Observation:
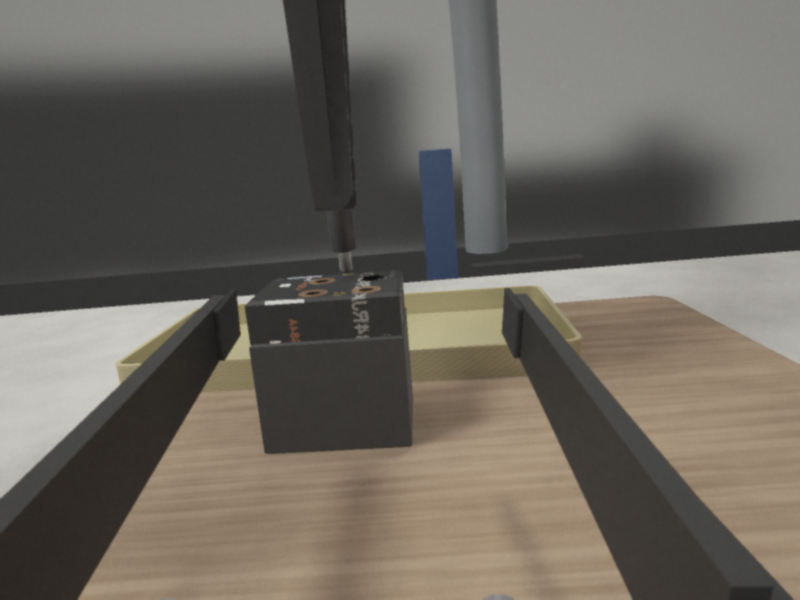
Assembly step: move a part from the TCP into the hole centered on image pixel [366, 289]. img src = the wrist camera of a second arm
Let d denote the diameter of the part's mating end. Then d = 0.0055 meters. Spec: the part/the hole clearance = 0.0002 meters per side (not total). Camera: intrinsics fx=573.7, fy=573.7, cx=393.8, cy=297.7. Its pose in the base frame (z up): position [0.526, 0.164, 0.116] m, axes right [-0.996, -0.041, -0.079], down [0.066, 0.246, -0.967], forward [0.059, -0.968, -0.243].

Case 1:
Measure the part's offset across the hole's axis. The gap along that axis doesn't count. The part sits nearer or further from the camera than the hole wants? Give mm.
Further, 29.0 mm.
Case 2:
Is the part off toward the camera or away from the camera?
away from the camera
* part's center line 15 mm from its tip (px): (342, 239)
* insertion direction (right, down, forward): [0.08, 0.97, 0.24]
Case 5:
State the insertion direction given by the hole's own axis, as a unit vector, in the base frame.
[0.00, 0.00, -1.00]
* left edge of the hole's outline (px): (358, 290)
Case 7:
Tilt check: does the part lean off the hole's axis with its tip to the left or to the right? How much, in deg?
0.6° right
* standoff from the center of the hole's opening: 2.6 mm
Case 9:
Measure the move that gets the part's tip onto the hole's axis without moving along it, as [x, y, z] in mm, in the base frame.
[-11.0, 27.8, 0.0]
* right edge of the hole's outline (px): (373, 288)
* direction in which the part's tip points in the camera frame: [0.07, 0.88, 0.47]
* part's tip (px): (346, 270)
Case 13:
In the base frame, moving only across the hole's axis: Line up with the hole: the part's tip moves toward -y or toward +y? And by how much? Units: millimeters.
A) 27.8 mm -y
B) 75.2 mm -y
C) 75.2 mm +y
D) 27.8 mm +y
D
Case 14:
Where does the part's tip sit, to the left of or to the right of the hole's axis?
left
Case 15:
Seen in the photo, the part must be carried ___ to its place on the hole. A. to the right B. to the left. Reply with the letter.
A
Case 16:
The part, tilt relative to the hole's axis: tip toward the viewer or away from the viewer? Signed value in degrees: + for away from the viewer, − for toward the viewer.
+13.8
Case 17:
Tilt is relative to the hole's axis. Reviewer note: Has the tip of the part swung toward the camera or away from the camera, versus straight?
The tip has swung 13.8° away from the camera.
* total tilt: 13.8°
